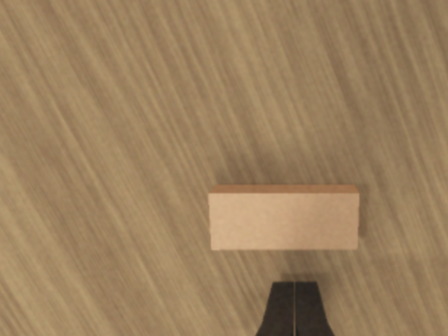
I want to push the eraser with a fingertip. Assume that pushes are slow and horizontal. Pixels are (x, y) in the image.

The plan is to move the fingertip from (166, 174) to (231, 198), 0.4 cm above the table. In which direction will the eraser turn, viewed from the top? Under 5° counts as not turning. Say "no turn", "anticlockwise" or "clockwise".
no turn
